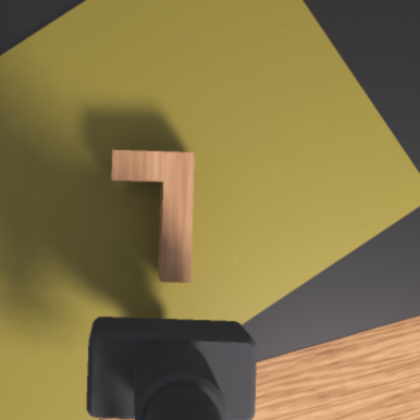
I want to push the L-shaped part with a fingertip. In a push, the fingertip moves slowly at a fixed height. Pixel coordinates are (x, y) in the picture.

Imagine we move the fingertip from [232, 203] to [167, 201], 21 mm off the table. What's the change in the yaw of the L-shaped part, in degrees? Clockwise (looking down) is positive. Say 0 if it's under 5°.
0
